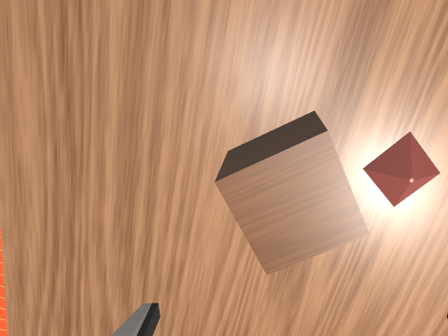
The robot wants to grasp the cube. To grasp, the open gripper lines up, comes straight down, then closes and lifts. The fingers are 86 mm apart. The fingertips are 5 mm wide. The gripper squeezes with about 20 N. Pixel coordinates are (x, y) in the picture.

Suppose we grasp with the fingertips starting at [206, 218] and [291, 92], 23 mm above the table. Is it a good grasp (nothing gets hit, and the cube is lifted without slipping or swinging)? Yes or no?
No
